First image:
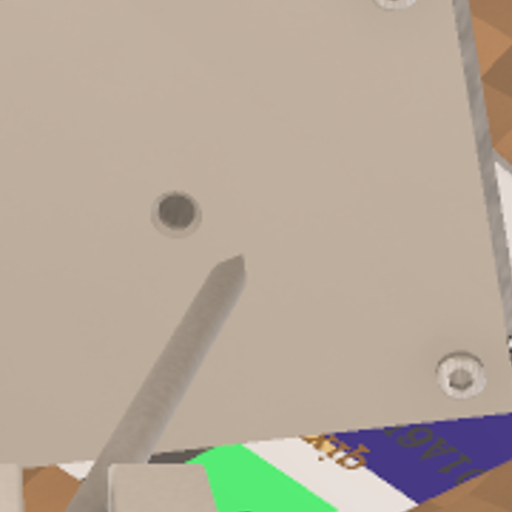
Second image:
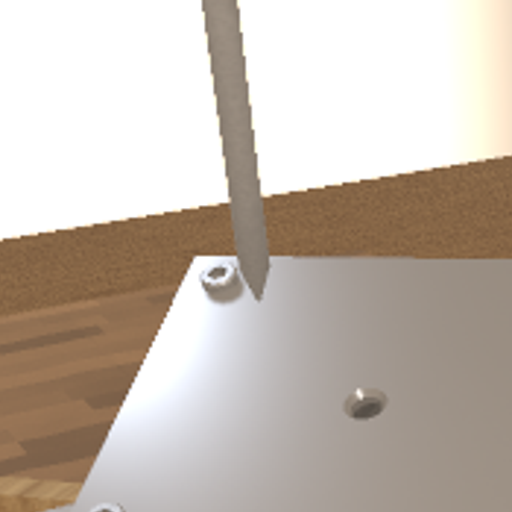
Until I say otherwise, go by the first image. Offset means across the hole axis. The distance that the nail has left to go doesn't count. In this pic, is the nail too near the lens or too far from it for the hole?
Too near

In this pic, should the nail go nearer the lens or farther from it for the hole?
Farther

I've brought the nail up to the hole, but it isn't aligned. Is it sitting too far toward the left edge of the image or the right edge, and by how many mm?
The right edge, 7 mm

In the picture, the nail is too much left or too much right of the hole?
Too much right

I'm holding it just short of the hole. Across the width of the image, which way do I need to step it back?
To the left.

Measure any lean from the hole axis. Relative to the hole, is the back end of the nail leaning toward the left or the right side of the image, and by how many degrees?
Toward the left side, 10 degrees
